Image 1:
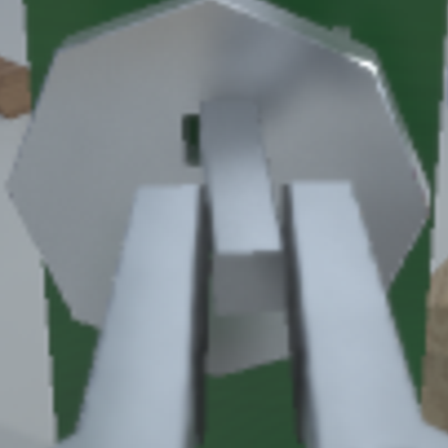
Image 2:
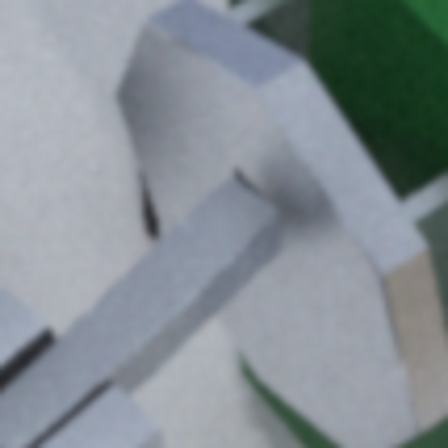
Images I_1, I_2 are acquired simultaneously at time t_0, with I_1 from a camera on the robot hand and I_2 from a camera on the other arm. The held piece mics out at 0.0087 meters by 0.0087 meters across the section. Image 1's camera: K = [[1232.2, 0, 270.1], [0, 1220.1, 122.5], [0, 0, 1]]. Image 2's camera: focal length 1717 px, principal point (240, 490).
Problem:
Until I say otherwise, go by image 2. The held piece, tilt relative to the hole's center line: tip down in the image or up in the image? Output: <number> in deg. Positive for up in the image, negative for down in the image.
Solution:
+11

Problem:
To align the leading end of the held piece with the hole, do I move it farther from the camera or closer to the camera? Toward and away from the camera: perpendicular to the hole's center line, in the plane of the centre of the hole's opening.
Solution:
Farther

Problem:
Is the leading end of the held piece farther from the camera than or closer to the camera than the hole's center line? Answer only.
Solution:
Closer

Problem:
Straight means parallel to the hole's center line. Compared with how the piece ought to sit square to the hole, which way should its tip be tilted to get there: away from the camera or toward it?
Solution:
Toward it

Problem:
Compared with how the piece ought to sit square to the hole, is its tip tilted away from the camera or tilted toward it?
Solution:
Away from the camera

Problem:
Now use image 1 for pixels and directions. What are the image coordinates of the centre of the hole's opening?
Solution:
(211, 141)

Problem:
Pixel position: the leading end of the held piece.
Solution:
(228, 125)

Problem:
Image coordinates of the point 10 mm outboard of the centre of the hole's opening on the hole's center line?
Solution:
(201, 168)

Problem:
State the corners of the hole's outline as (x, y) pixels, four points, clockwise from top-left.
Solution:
(182, 113), (240, 116), (240, 168), (183, 165)

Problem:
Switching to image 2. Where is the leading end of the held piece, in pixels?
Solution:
(256, 213)

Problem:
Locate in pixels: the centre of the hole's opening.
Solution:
(255, 208)

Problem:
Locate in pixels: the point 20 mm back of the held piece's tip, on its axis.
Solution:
(147, 317)

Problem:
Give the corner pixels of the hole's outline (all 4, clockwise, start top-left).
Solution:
(234, 164), (276, 211), (276, 251), (235, 205)

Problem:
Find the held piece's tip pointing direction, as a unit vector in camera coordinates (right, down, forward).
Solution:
[0.67, -0.68, 0.30]

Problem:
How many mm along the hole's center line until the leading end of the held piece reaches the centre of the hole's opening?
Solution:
2.0 mm

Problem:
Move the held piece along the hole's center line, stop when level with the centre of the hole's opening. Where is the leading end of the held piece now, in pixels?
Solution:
(269, 205)

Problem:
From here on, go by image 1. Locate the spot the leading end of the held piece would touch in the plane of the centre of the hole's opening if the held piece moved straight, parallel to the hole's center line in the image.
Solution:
(229, 120)
